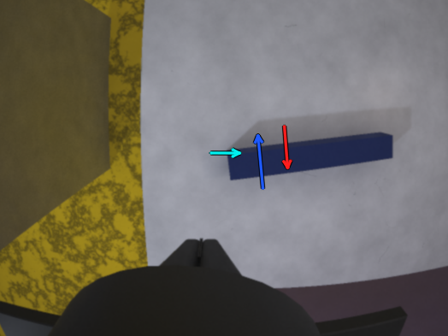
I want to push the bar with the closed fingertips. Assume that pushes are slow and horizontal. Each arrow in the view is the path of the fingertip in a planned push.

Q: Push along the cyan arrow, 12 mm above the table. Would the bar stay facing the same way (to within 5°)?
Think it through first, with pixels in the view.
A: The push goes from (211, 153) to (239, 153).
In the view, it goes mostly right.
The center of mass is at (313, 154).
The push's line passes through the center of mass.
Pushing right, through the center of mass, slides it with almost no turn.
Answer: Yes.
